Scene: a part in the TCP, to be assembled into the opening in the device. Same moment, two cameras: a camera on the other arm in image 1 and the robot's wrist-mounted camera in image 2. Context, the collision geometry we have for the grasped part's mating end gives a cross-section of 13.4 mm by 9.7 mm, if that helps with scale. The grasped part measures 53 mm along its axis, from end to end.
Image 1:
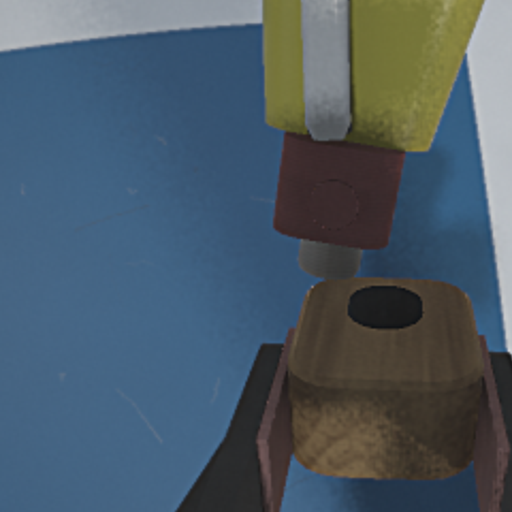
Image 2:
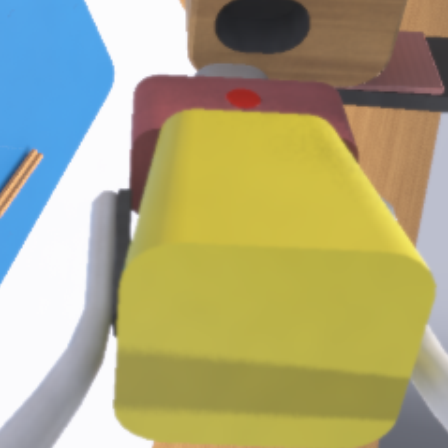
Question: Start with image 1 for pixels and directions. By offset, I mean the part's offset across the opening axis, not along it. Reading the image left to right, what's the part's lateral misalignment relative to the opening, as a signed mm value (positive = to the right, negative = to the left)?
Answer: -8.9 mm
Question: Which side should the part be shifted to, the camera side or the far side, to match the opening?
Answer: The camera side, 5.1 mm.
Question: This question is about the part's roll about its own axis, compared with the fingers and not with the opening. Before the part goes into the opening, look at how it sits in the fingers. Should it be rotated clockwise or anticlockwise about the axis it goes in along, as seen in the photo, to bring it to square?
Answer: It should be rotated anticlockwise.
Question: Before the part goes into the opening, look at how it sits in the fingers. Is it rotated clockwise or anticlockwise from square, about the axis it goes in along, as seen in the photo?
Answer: It's rotated clockwise from square.
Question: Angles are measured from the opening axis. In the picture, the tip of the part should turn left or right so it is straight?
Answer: right
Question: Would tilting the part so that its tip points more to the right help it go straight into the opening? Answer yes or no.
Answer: yes
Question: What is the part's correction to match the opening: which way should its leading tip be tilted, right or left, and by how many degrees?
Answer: Right, 7.9 degrees
